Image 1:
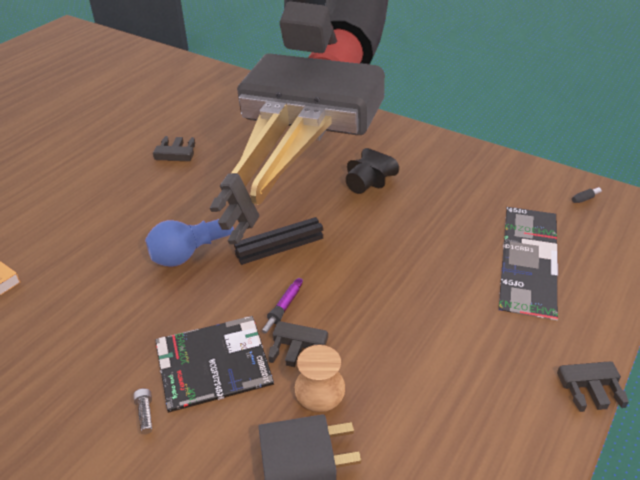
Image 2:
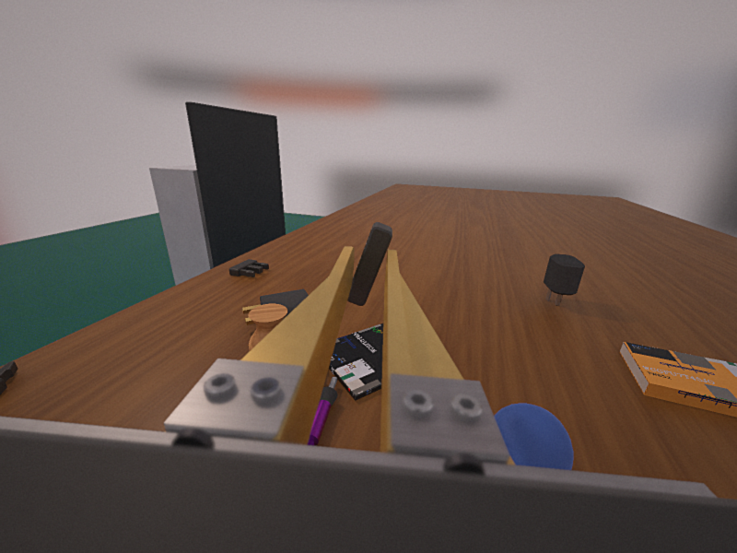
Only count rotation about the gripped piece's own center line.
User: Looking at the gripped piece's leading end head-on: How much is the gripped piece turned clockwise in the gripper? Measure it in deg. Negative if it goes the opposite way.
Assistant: -17
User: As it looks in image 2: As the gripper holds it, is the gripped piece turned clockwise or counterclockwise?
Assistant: Clockwise
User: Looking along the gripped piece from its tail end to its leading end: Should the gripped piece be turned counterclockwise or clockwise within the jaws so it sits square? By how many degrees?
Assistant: Counterclockwise, 17 degrees
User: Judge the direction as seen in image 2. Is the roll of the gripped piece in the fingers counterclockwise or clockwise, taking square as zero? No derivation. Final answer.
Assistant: Clockwise
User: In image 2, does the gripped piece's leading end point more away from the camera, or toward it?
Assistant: Away
